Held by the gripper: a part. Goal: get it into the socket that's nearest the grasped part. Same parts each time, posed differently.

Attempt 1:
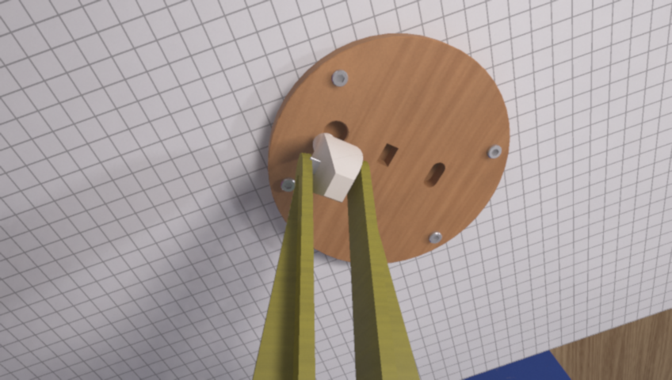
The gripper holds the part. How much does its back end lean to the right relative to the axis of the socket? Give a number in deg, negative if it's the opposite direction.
0

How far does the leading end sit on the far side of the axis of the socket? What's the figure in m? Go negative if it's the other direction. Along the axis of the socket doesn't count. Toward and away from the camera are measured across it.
0.001

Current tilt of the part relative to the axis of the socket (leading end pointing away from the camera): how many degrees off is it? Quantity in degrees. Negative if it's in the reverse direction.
0

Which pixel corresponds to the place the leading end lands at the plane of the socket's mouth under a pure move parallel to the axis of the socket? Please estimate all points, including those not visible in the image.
[323, 140]

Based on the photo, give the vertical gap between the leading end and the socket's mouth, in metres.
0.003 m

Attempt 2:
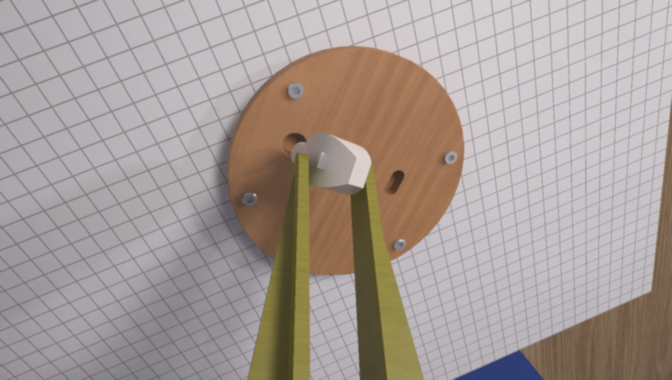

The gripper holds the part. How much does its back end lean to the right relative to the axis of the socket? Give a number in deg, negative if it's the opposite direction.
23

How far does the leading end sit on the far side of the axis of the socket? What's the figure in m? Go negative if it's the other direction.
0.001

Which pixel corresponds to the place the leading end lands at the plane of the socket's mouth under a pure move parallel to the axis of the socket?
[297, 147]

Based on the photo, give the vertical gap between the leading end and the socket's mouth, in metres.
0.007 m
